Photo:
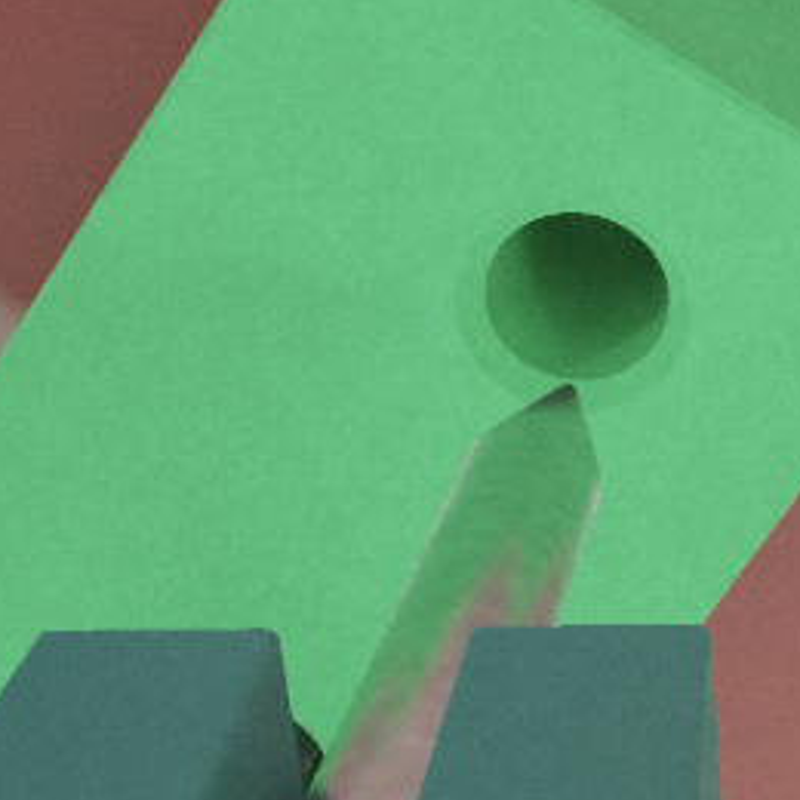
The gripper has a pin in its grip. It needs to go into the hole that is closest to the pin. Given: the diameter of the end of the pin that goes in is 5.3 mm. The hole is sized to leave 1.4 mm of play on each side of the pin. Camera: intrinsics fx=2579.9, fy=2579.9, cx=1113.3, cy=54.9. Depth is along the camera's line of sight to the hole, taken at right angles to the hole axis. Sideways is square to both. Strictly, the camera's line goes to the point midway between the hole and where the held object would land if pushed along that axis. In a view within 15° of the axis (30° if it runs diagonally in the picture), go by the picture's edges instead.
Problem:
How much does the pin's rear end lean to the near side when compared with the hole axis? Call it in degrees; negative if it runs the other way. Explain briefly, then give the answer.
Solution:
Tip at (568, 392)
20 mm back along its center line: (463, 649)
If it were straight, that would be at (467, 666)
The difference has a component of 15.0 px to the near side
At about 25.72 px/mm, that's 15.0 / 25.72 = 0.6 mm
Its rear end leans asin(0.6 / 20) = 2° that way, so its tip points to the far side
Answer: 2

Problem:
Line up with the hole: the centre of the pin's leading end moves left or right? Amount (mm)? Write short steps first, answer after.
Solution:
Tip at (568, 392), hole at (573, 307)
Gap along the axis ≈ 8.1 mm
Pushed straight in, it lands at (599, 307)
Its miss has a component of 24.5 px right
Scale that way ≈ 23.16 px/mm
Offset = 24.5 / 23.16 = 1.1 mm
Answer: 1.1 mm left

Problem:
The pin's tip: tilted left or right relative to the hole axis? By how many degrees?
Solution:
1° right

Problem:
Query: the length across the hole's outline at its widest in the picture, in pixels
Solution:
189

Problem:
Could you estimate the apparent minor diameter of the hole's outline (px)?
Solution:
166

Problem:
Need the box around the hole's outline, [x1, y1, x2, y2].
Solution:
[480, 222, 666, 390]

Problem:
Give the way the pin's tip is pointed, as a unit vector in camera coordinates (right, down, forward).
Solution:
[-0.03, -0.31, 0.95]

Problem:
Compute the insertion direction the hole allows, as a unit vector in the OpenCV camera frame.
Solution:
[-0.03, -0.34, 0.94]
